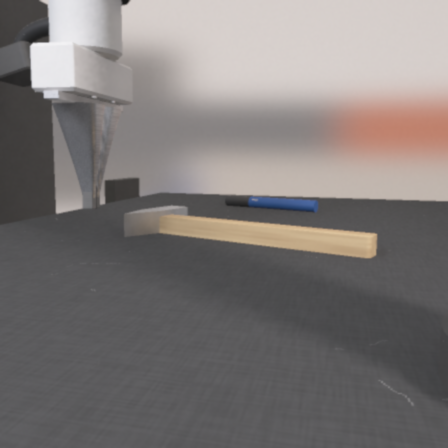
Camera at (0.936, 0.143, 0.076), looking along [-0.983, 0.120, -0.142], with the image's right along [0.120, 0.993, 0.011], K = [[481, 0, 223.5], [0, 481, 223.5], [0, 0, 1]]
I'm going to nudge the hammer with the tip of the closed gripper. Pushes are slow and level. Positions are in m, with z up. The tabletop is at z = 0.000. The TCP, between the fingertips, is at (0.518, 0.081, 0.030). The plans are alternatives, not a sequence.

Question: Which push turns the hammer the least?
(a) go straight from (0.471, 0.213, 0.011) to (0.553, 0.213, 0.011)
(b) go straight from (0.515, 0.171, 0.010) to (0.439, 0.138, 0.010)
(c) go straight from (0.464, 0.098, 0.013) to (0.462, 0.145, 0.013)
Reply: (c)
